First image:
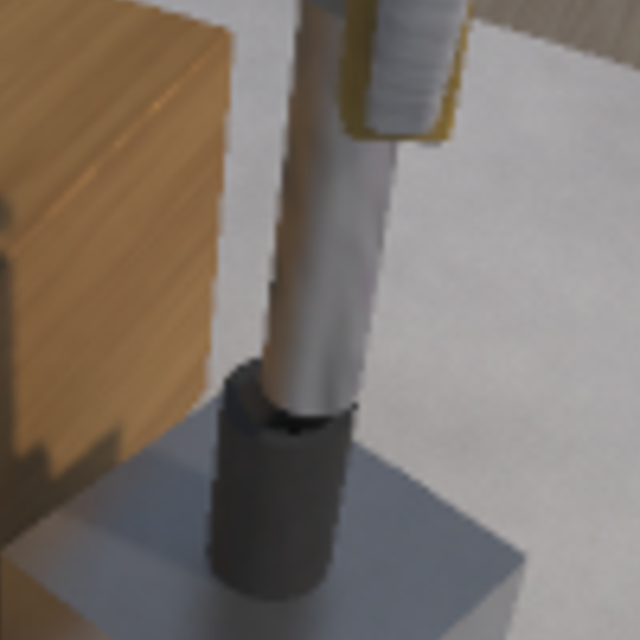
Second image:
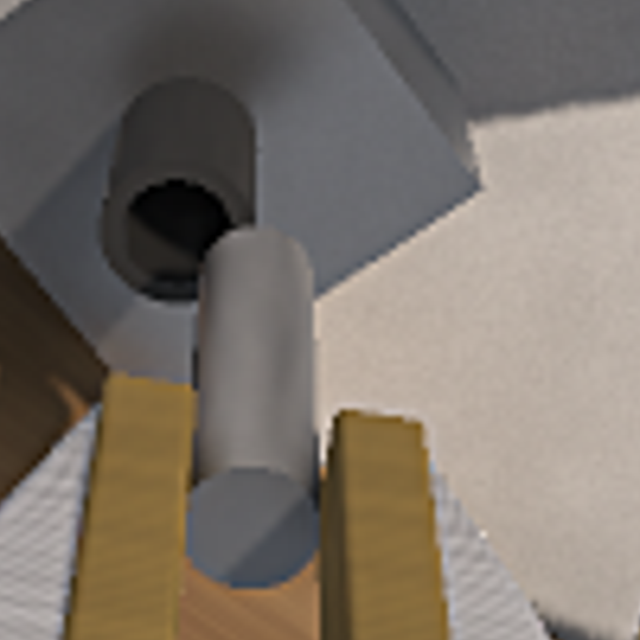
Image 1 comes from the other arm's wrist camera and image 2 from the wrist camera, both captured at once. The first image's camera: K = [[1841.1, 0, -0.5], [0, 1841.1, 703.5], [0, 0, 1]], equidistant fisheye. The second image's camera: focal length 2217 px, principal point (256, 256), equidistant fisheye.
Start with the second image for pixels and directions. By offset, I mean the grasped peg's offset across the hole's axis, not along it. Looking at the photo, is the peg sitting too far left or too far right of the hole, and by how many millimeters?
Too far right, 7 mm
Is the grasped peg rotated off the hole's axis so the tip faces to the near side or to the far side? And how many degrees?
0 deg
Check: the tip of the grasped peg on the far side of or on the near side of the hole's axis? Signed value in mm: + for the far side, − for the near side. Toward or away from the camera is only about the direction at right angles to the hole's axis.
0
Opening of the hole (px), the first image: (289, 399)
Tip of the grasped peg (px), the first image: (310, 382)
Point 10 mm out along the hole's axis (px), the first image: (298, 322)
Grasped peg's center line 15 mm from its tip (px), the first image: (327, 255)
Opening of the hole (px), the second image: (176, 232)
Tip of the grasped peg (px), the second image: (256, 278)
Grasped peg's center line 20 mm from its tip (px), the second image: (253, 384)
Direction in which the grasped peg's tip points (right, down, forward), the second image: [0.01, -0.38, 0.92]
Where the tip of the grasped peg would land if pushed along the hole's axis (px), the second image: (257, 238)
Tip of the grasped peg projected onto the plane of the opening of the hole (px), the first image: (300, 449)
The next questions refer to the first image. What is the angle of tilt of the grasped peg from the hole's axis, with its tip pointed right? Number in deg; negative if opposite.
0
